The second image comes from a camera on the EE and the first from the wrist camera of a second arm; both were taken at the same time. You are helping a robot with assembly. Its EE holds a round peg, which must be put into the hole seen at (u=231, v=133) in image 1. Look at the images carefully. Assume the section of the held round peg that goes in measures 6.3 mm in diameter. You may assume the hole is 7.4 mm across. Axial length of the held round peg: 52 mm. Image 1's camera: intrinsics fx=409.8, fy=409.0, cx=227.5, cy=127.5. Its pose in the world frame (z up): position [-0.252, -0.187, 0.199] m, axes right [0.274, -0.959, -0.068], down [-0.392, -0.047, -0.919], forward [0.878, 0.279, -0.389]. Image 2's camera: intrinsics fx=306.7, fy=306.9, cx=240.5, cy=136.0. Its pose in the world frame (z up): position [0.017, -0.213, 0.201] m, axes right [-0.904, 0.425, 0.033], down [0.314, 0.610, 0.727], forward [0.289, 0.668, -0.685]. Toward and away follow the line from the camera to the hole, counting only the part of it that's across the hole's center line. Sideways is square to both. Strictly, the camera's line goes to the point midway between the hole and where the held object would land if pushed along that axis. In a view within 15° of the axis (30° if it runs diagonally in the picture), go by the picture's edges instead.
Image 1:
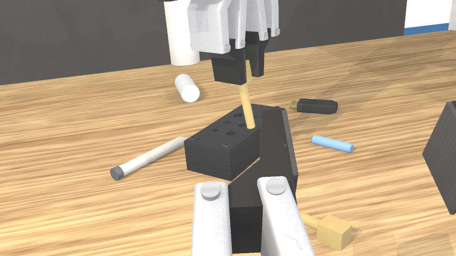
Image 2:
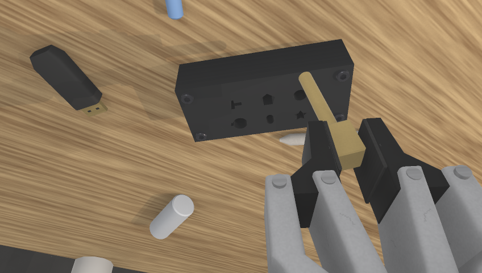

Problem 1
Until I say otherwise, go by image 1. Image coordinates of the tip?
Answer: [251, 126]
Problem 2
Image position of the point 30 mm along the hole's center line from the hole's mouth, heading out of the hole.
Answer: [228, 97]
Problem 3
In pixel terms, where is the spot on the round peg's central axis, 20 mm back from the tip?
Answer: [246, 103]
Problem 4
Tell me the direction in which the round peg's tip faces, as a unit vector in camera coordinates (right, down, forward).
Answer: [0.21, 0.86, 0.46]
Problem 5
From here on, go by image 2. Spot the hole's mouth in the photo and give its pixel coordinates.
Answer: [300, 95]
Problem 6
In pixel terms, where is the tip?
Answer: [304, 77]
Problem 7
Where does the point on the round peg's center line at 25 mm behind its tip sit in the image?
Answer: [323, 112]
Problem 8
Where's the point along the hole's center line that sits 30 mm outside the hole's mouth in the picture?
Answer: [310, 134]
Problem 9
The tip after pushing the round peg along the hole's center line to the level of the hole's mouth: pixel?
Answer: [301, 66]
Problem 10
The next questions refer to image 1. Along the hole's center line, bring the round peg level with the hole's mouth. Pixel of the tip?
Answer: [251, 137]
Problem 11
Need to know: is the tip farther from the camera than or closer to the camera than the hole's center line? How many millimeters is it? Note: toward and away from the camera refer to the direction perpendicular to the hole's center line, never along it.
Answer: 10.9 mm closer
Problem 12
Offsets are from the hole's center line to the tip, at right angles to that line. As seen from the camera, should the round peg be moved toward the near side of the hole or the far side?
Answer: far
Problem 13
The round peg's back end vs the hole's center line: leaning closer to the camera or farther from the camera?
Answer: Closer
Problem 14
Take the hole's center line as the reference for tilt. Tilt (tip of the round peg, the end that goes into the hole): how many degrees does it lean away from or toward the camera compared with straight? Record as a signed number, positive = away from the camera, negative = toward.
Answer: 5°
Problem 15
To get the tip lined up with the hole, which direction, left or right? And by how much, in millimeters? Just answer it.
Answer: 15.4 mm left
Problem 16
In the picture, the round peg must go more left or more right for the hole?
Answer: More left
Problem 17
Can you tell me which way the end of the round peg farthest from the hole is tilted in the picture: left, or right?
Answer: Left
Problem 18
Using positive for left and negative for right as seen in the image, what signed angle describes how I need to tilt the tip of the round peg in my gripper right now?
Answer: 8°
